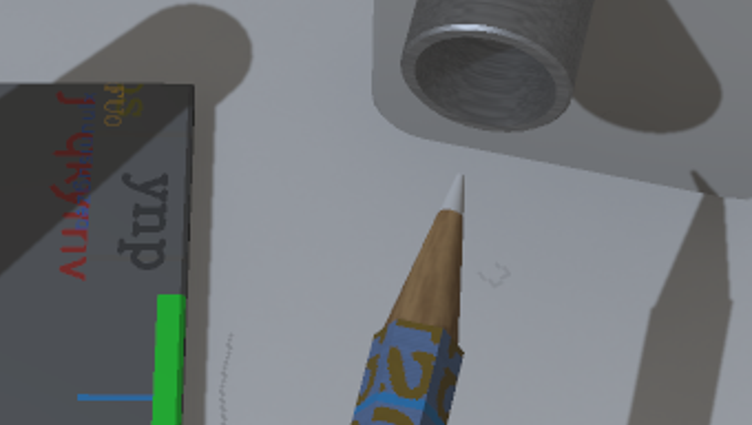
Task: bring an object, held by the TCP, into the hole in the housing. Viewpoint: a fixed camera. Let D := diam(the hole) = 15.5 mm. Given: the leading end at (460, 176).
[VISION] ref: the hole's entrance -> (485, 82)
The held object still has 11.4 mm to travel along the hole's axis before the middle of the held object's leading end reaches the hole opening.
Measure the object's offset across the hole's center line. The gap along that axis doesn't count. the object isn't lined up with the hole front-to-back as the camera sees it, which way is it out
back, away from the camera
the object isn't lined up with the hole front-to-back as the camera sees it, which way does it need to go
forward, toward the camera
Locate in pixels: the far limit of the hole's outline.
(475, 122)
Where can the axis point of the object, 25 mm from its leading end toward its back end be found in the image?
(410, 379)
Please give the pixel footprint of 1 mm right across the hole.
9.4
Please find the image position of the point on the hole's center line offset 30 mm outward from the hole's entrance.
(425, 318)
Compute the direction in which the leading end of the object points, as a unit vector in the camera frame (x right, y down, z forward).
[0.22, -0.85, 0.47]
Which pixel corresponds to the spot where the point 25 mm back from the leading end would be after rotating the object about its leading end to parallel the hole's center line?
(409, 379)
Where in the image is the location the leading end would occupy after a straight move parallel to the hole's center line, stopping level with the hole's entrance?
(482, 89)
